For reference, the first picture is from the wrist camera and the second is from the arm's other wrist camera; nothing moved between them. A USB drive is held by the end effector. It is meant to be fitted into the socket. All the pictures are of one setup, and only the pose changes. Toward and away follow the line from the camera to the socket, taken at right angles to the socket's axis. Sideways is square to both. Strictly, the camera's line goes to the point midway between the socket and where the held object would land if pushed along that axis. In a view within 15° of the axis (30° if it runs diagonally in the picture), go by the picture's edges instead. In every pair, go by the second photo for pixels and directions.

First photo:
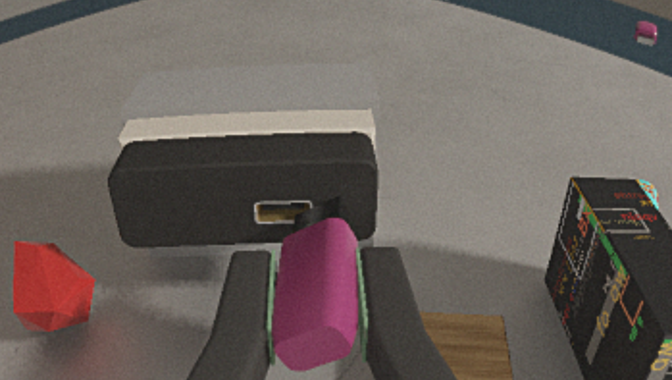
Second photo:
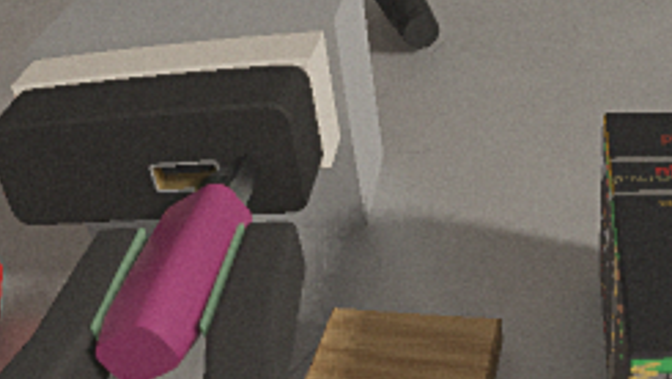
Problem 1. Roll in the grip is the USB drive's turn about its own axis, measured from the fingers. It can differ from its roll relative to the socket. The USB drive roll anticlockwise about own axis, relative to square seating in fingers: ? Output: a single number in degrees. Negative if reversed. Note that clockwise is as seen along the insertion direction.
+27.7
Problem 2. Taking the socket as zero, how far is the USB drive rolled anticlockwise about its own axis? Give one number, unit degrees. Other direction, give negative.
+27.7
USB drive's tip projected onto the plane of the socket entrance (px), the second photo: [232, 174]
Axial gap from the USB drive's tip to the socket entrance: 1 mm

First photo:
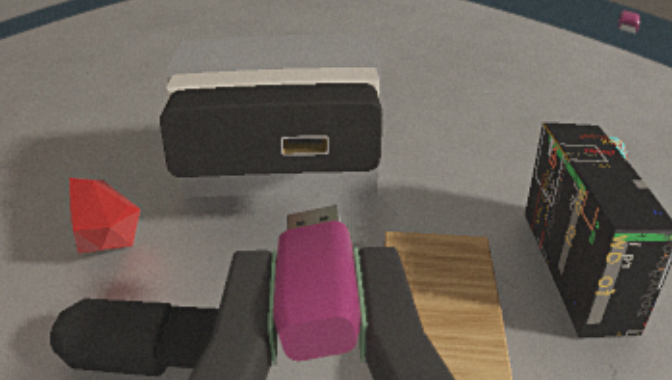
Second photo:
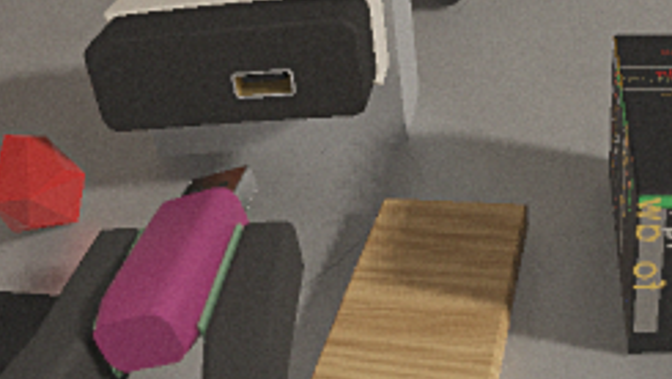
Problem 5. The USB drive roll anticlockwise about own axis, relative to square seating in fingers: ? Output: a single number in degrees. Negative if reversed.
+11.5
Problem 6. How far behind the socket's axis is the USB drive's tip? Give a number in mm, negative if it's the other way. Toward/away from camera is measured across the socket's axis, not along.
-1
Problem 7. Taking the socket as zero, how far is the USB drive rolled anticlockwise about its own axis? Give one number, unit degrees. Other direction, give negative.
+11.5
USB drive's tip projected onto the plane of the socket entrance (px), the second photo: [273, 82]
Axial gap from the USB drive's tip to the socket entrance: 37 mm

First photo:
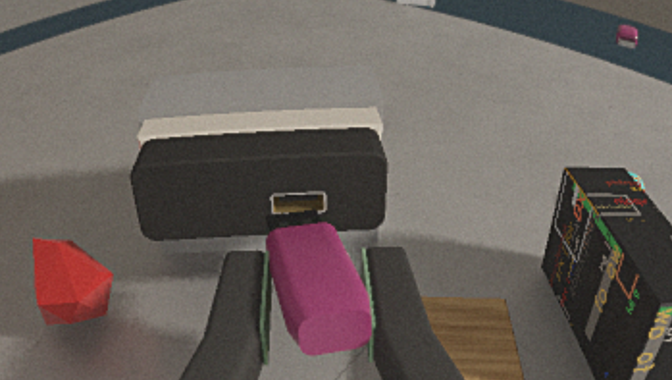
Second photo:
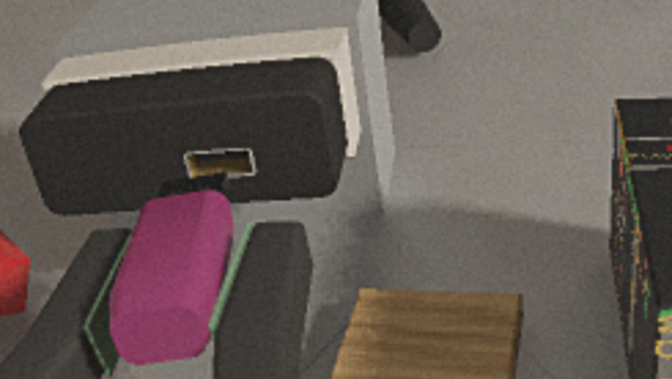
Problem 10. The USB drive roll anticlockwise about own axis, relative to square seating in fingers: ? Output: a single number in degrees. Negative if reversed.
+0.7
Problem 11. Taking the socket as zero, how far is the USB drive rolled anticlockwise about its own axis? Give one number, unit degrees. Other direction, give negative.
0.0
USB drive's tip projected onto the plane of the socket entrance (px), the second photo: [209, 160]
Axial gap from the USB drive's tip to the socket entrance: 9 mm

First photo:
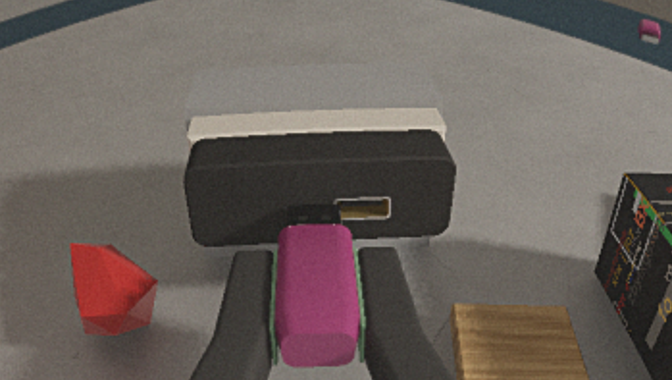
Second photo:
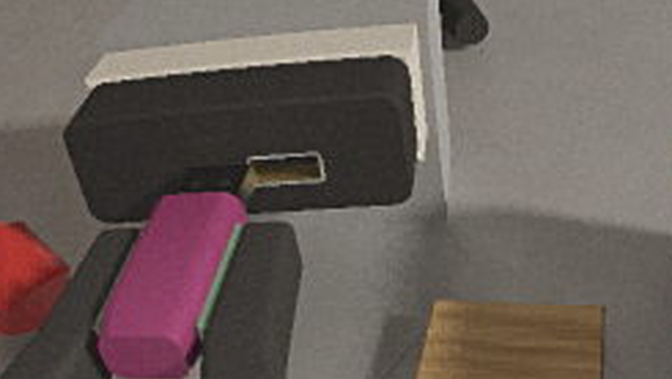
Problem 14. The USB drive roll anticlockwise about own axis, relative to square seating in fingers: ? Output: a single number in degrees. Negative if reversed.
0.0
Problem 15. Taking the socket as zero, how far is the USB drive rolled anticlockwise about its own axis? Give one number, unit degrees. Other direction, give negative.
0.0
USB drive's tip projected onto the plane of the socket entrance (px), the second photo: [223, 172]
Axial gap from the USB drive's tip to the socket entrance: 1 mm
